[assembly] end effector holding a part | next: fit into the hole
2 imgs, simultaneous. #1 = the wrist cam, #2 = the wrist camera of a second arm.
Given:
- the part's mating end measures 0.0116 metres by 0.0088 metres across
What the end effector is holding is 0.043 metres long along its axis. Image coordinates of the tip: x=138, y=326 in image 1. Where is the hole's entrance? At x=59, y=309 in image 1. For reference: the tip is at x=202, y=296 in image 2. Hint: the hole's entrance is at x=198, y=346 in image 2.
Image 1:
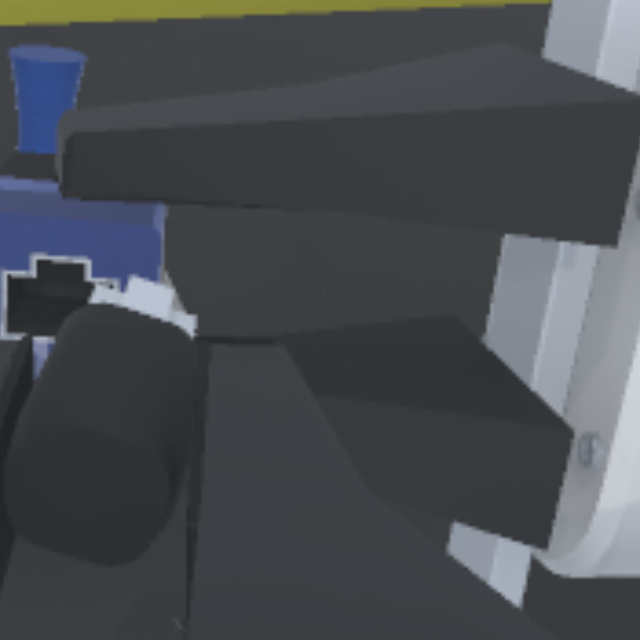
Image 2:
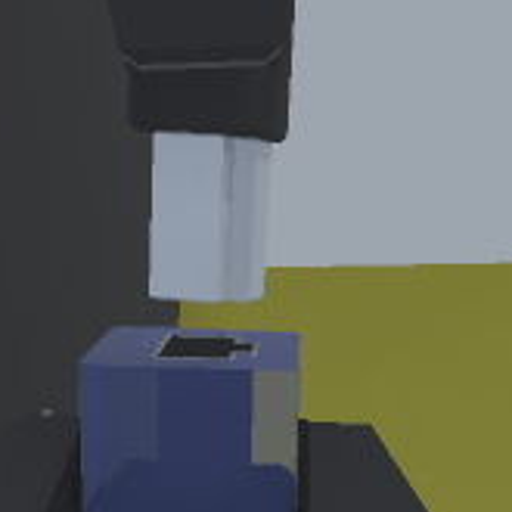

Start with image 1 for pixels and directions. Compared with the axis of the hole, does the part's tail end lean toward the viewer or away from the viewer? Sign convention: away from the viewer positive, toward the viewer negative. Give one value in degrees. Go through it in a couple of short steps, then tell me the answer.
If it were straight, the part would be seen about 20° from end-on
It's seen about 19° from end-on
Its tail end leans 20 - 19 = 1° toward the viewer, so its tip points away from the viewer
Answer: -1

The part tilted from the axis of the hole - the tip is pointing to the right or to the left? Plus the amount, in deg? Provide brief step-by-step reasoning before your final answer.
Tip at x=138, y=326
30 mm back along its center line: x=107, y=430
If it were straight, that would be at x=120, y=441
The difference has a component of 15.1 px to the left
At about 11.2 px/mm, that's 15.1 / 11.2 = 1.3 mm
Its tail end leans asin(1.3 / 30) = 2° that way, so its tip points to the right
Answer: 2 deg right

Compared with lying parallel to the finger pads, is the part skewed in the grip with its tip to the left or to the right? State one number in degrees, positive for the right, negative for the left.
1

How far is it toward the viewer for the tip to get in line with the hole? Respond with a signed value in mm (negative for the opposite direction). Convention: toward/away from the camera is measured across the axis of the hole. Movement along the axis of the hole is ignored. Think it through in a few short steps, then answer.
Image 1: tip at x=138, y=326, hole at x=59, y=309
Image 2: tip at x=202, y=296, hole at x=198, y=346
Let g be the gap along the axis, d the offset away from image 1's camera, and s the offset to the right in image 1
s ≈ 9.2 mm
In image 1 it looks -1.0 mm out along the axis: 0.35 g + 0.93 d - 0.08 s = -1.0
In image 2 it looks 4.9 mm out along the axis: 0.98 g + 0.05 d - 0.18 s = 4.9
Solving: g = 6.8 mm, d = -2.9 mm
Answer: -2.9

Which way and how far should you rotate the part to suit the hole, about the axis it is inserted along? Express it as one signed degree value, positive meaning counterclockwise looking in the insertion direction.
+13°
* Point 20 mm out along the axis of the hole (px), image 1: x=37, y=373
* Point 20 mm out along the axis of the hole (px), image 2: x=199, y=155
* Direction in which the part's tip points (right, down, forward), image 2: [-0.06, 0.97, 0.24]
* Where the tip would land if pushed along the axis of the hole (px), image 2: x=202, y=364
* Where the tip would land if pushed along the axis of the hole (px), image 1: x=141, y=306
